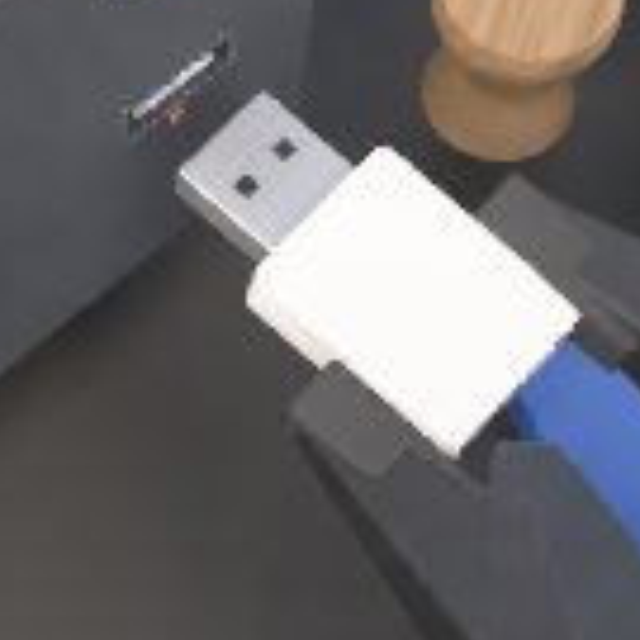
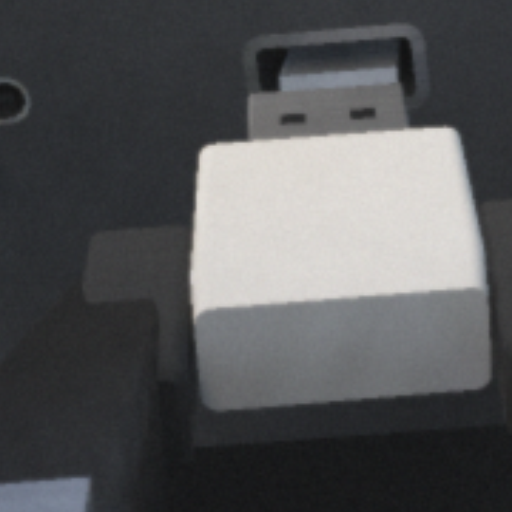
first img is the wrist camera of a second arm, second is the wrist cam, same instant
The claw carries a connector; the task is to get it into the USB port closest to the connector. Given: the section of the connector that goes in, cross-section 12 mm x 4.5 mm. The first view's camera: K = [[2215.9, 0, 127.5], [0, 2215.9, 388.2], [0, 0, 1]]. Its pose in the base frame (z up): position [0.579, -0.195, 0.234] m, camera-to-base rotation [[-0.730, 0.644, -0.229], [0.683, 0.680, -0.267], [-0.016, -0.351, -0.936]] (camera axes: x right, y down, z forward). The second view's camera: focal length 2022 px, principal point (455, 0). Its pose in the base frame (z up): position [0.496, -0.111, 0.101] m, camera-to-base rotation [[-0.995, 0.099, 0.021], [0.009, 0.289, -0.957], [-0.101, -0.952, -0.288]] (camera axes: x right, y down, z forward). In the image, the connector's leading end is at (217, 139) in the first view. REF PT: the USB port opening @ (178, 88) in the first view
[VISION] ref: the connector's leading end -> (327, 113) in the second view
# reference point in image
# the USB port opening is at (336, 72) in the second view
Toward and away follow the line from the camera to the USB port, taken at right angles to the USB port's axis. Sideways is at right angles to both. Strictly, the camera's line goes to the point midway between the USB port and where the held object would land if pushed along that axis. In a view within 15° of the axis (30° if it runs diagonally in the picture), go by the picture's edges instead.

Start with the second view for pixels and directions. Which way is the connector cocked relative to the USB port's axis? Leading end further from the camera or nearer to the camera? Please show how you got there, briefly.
Leading end at (327, 113)
30 mm back along its center line: (341, 300)
If it were straight, that would be at (282, 274)
The difference has a component of 11.4 px further from the camera
At about 14.13 px/mm, that's 11.4 / 14.13 = 0.8 mm
Its tail end leans asin(0.8 / 30) = 2° that way, so its leading end points nearer to the camera
So: Nearer
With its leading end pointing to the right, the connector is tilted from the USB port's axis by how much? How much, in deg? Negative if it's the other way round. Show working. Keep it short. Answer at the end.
Leading end at (327, 113)
30 mm back along its center line: (341, 300)
If it were straight, that would be at (282, 274)
The difference has a component of 62.9 px to the right
At about 15.51 px/mm, that's 62.9 / 15.51 = 4.1 mm
Its tail end leans asin(4.1 / 30) = 8° that way, so its leading end points to the left
So: -8
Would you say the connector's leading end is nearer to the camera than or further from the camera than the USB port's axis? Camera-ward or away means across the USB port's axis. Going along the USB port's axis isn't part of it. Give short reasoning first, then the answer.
The second view: leading end at (327, 113), USB port at (336, 72)
The first view: leading end at (217, 139), USB port at (178, 88)
Let g be the gap along the axis, d the offset away from the second view's camera, and s the offset to the right in the second view
s ≈ 0.2 mm
In the second view it looks 3.2 mm out along the axis: 0.34 g + 0.94 d = 3.2
In the first view it looks 5.9 mm out along the axis: 0.94 g + 0.27 d + 0.23 s = 5.9
Solving: g = 5.9 mm, d = 1.3 mm
So: Further
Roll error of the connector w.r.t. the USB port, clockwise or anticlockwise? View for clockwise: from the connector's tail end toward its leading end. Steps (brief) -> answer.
Across its leading end, its midline runs from (251, 118) to (403, 107)
Matched to the USB port, that would run from (251, 122) to (403, 103)
So it's rolled about 3° clockwise
So: Clockwise
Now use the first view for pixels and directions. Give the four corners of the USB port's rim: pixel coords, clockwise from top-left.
(126, 115), (229, 35), (227, 62), (127, 140)
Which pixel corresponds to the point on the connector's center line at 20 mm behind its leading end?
(377, 277)
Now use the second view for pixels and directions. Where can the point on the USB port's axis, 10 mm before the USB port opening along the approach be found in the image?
(324, 115)
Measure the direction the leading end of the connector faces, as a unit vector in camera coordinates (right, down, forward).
[-0.09, -0.35, 0.93]
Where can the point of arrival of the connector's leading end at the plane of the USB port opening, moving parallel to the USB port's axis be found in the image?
(334, 88)
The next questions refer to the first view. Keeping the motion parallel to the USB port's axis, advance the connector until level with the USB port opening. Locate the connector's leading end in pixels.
(175, 96)
